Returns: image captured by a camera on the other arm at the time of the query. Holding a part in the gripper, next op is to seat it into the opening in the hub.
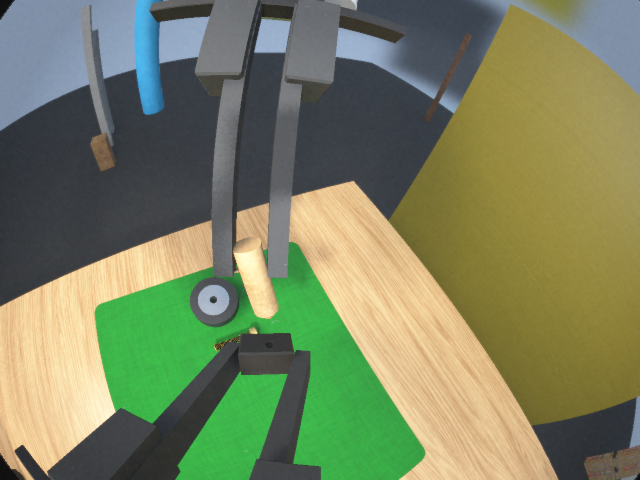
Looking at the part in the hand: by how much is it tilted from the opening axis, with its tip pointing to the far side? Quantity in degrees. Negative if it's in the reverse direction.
11
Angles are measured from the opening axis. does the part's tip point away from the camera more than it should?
yes
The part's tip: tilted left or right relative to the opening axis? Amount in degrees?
right, 13°
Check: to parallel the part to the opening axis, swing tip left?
yes
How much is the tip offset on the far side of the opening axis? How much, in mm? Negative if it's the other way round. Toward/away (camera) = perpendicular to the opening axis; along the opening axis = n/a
-2
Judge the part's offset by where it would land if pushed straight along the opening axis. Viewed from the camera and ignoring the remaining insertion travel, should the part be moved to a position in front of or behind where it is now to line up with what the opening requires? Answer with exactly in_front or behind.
behind
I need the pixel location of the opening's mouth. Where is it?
[270, 344]
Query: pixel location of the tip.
[268, 315]
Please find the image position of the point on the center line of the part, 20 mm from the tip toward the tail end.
[258, 284]
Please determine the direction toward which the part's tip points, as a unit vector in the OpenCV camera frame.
[0.11, 0.90, 0.43]
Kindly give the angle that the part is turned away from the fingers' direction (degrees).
17°
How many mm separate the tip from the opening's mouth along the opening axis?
20 mm
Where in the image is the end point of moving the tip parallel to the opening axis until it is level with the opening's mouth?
[270, 346]
